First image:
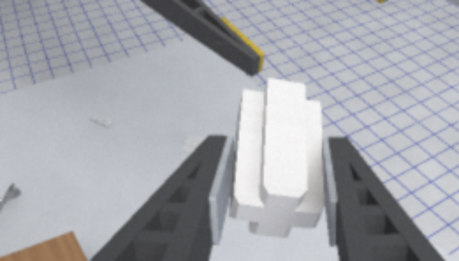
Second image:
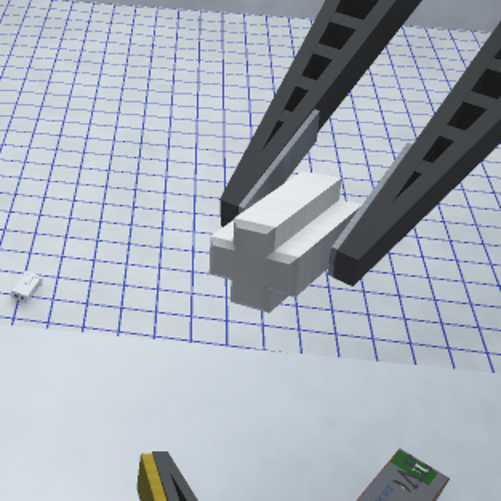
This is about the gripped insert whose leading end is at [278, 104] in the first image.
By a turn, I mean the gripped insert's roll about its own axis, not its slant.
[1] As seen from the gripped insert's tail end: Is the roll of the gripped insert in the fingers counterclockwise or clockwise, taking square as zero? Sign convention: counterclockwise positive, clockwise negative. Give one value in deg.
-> -13

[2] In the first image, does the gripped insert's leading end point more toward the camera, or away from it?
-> Away

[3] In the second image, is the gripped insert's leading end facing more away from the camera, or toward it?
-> Toward

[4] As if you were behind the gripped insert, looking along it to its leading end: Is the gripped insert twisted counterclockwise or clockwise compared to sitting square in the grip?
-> Clockwise

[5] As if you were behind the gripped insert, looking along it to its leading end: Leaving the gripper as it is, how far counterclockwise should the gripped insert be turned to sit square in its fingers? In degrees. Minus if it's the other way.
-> 13
